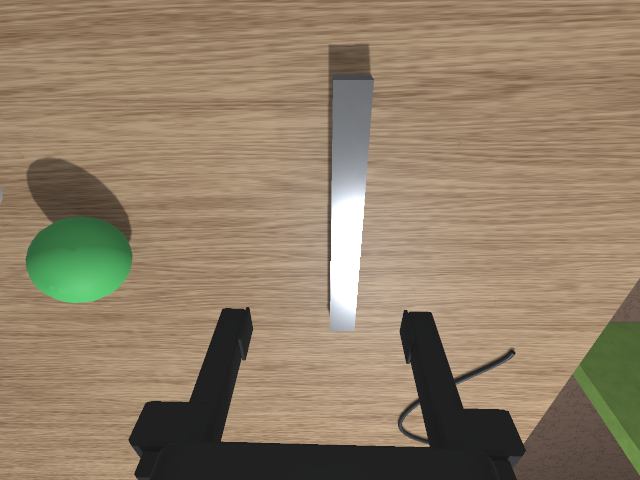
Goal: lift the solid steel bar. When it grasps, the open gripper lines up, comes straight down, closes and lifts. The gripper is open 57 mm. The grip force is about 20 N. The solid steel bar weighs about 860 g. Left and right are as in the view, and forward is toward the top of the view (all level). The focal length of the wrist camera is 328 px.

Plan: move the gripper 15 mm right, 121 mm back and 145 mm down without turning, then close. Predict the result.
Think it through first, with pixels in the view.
Open fingertips: (312, 287) and (371, 288)
Their height above the table: 7 mm
Way in: clear.
The fingers overlap it by 12 mm from their tips.
Width at the pads: 24 mm
Once gripped, the pads press on it head-on.
Weight: about 860 g
Center of mass: (345, 230), 68 mm horizontally from the middle of where it's gripped
That's more twist than the pads can resist.
Answer: It swings in the fingers, since they grip too far from its center of mass.
